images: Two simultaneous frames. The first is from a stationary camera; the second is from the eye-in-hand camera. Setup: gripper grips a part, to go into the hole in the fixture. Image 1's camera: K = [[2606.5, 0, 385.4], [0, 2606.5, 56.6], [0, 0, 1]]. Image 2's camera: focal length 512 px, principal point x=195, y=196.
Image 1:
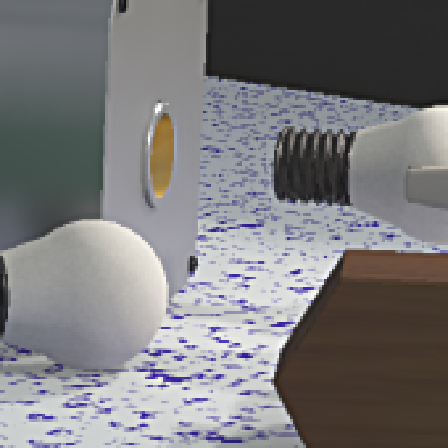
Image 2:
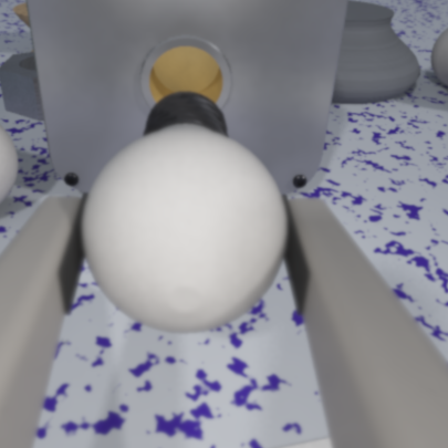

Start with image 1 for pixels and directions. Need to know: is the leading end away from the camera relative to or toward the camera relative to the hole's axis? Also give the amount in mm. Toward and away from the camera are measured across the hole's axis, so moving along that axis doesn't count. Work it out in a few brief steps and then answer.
Image 1: leading end at x=281, y=164, hole at x=162, y=155
Image 2: leading end at x=185, y=127, hole at x=186, y=83
Let g be the gap along the axis, d the offset away from image 1's camera, and s the offset downward in image 1
s ≈ 0.0 mm
In image 1 it looks 25.8 mm out along the axis: 0.96 g + 0.27 d = 25.8
In image 2 it looks 0.0 mm across the axis (right is positive): 0.99 d - 0.12 s = 0.0
Solving: g = 26.9 mm, d = 0.0 mm
=> 0.0 mm
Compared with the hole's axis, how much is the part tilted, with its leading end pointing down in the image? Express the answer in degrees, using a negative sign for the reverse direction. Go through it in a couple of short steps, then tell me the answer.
Leading end at x=281, y=164
20 mm back along its center line: x=371, y=170
If it were straight, that would be at x=371, y=170
The difference has a component of 0.0 px down in the image
At about 4.64 px/mm, that's 0.0 / 4.64 = 0.0 mm
Its tail end leans asin(0.0 / 20) = 0° that way
=> 0
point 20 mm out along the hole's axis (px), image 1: x=251, y=161
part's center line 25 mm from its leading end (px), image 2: x=185, y=191
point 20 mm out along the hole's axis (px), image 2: x=185, y=115
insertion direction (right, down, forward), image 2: [-0.01, -0.53, 0.85]
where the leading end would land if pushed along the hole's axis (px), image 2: x=186, y=83
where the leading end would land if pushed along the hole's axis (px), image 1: x=162, y=155
